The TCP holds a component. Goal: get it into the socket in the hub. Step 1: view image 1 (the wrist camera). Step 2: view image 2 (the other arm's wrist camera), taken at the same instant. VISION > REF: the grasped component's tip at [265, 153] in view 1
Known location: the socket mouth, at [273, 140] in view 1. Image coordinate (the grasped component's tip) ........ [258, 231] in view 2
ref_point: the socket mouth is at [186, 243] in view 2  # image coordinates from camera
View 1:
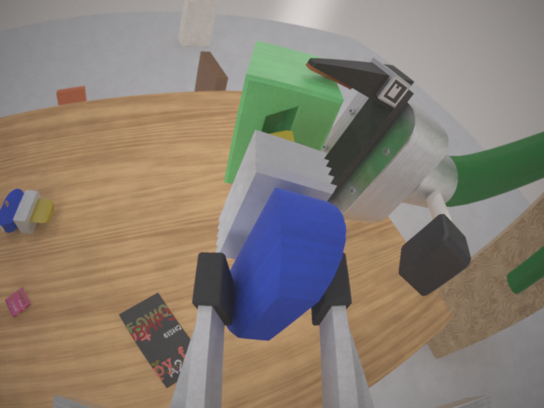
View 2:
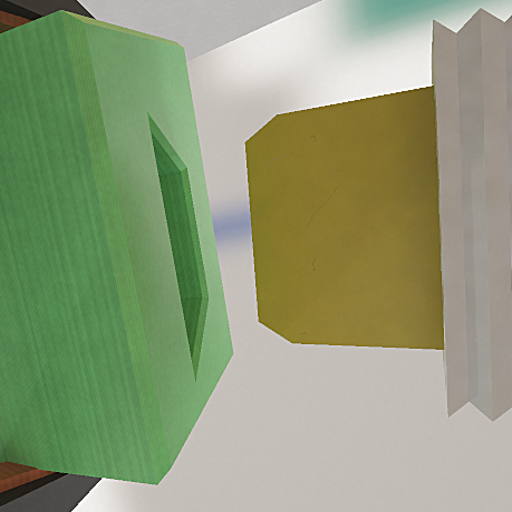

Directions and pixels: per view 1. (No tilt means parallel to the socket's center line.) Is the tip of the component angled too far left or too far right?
Too far left
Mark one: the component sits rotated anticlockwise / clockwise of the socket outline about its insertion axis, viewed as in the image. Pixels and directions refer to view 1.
clockwise
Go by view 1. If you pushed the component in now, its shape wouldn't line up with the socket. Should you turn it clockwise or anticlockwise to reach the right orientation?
Turn it anticlockwise.
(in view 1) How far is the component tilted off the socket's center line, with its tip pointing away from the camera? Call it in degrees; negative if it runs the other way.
1
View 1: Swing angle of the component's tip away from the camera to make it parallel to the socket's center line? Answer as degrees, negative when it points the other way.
-1
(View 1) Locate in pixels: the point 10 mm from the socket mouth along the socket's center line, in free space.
[272, 152]
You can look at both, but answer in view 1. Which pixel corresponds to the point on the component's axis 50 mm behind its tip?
[269, 243]
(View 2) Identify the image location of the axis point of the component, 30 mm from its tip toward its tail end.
[488, 215]
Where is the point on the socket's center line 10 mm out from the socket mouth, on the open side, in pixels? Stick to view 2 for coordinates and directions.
[246, 236]
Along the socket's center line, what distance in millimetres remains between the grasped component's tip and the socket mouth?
11.3 mm
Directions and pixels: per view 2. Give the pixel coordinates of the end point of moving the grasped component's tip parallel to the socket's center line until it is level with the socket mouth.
[191, 239]
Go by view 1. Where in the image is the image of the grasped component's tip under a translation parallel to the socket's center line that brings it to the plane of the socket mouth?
[266, 139]
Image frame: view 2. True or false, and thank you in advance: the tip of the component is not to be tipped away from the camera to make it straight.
True
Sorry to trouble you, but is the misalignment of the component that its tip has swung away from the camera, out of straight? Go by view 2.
Yes
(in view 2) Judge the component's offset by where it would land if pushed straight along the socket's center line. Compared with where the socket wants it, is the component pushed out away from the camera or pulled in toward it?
Pushed out
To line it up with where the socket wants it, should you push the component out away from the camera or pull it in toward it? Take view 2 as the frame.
Pull in
